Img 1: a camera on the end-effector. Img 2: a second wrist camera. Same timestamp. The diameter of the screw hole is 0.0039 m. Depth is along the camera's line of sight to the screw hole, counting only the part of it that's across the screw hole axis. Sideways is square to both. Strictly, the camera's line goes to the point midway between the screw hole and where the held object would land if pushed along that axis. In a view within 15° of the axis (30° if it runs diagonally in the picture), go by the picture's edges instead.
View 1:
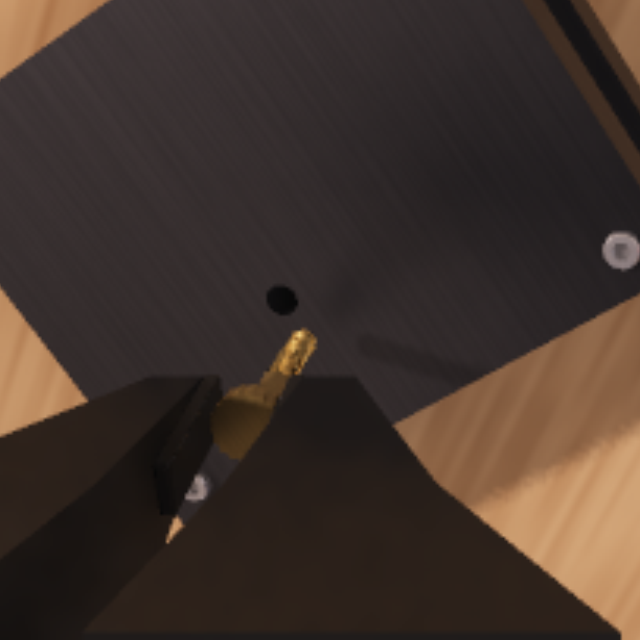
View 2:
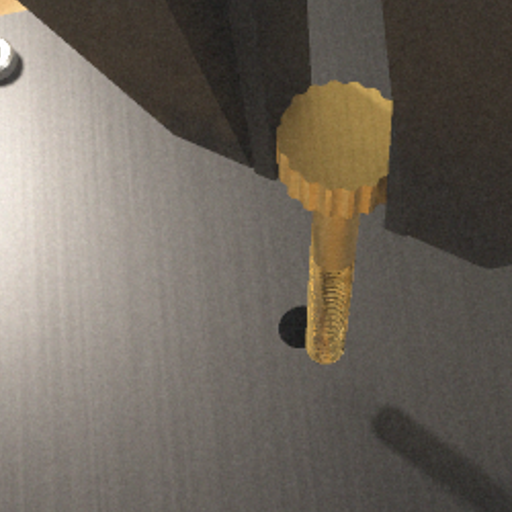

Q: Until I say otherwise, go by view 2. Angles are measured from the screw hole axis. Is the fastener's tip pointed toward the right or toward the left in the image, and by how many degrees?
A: Toward the left, 11°
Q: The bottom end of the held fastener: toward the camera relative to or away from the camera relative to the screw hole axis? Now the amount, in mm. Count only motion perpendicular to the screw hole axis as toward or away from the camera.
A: 5.1 mm toward
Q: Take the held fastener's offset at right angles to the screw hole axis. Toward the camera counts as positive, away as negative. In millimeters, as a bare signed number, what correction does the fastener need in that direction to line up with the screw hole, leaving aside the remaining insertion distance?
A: -5.1
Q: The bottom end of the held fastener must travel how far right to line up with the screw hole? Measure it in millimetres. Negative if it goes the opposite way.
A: -1.2
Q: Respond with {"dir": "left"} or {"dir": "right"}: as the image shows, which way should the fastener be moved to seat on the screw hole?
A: {"dir": "left"}
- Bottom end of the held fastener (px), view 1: (303, 341)
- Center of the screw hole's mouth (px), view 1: (281, 300)
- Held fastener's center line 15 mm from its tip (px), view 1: (274, 386)
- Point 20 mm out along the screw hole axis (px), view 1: (209, 370)
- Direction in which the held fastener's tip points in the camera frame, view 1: [0.00, -0.28, 0.96]
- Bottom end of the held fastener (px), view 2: (325, 347)
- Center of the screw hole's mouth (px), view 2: (301, 326)
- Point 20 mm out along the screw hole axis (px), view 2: (248, 193)
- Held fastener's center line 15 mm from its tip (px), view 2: (333, 246)
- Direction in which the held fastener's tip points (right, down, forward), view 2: [-0.05, 0.35, 0.94]
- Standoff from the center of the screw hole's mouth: 5.1 mm
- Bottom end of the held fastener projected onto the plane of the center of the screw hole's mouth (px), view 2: (335, 374)
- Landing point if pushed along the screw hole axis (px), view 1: (319, 324)
